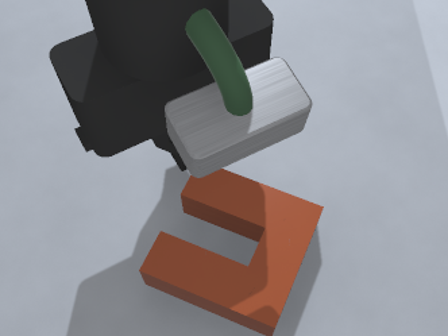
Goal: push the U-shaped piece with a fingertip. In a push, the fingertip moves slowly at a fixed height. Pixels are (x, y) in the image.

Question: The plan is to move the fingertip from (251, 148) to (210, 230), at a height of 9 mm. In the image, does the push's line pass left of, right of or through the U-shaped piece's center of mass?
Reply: Left of it

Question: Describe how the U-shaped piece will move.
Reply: It slides, and turns counterclockwise by about 30° (seen from above).
